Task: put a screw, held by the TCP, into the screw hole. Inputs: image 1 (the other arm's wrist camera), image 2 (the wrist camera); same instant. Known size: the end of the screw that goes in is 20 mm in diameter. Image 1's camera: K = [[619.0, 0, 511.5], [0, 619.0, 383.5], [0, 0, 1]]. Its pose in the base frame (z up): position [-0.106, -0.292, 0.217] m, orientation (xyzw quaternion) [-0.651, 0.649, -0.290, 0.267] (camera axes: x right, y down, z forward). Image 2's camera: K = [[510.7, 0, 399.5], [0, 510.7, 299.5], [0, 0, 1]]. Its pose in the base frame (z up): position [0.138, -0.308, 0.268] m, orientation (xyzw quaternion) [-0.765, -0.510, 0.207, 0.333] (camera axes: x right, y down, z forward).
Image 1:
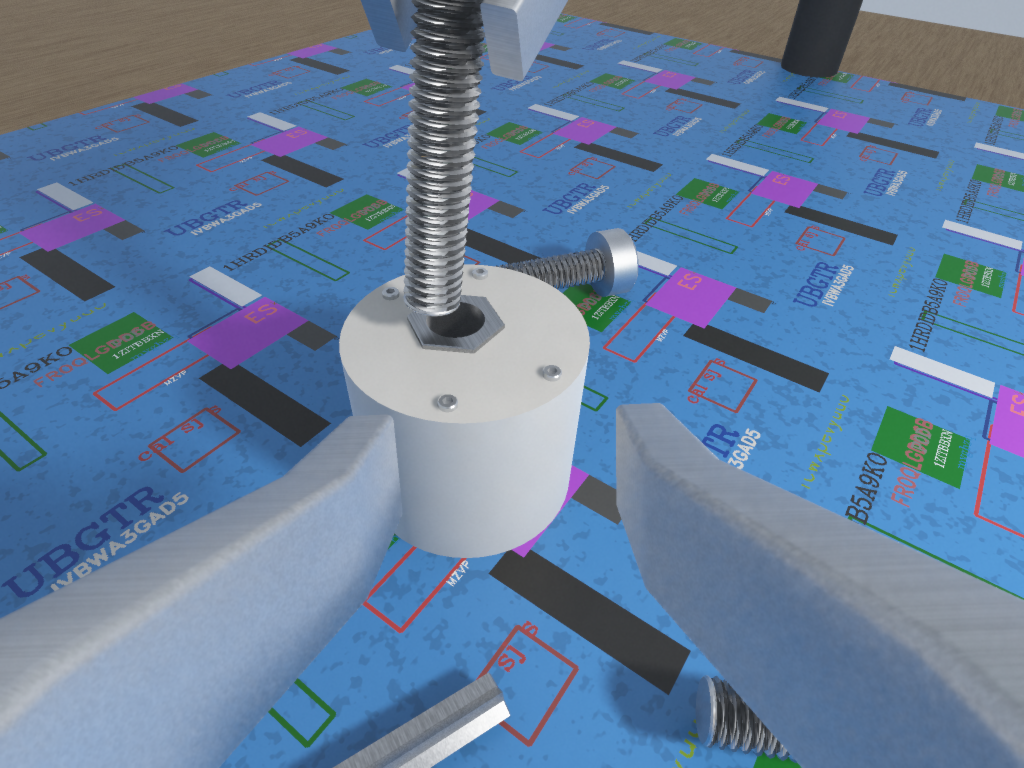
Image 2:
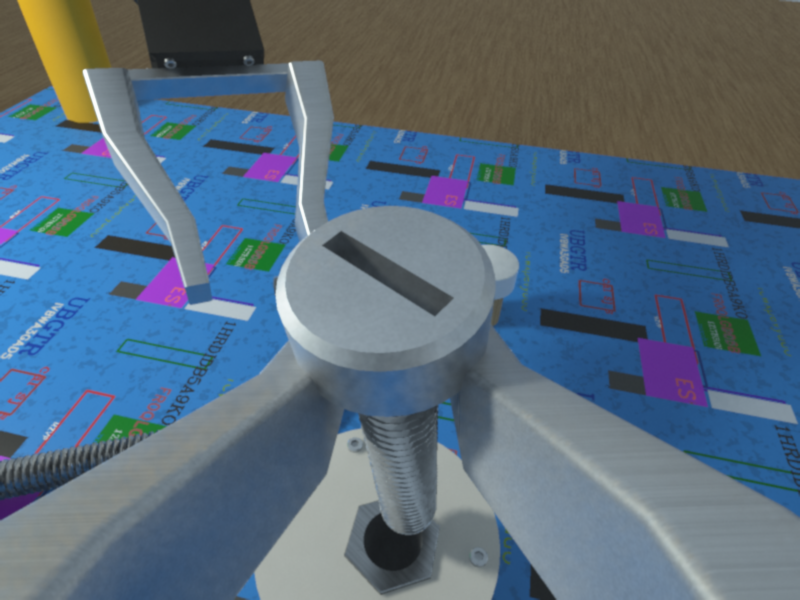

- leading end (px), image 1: (431, 301)
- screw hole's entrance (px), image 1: (455, 319)
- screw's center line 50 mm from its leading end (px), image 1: (441, 156)
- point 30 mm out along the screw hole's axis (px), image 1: (452, 246)
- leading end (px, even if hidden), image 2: (408, 506)
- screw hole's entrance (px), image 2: (393, 539)
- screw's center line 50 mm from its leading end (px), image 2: (402, 446)
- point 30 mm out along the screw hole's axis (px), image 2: (394, 501)
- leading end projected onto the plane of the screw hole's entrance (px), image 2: (407, 519)
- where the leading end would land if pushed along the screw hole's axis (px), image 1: (433, 326)
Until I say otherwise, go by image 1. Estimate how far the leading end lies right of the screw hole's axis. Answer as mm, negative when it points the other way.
-8.0
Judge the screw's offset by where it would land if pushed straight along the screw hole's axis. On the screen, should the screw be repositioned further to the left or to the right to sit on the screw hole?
It should be repositioned further to the right.
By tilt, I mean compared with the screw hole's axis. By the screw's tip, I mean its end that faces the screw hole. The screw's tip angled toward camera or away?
toward
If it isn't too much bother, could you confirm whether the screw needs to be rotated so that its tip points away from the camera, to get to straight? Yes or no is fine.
Yes
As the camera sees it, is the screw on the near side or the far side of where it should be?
the near side
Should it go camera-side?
No.
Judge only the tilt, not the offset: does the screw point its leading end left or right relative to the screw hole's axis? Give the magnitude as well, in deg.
left, 6°
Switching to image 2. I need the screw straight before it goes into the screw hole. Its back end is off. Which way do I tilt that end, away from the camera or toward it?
Away from the camera.
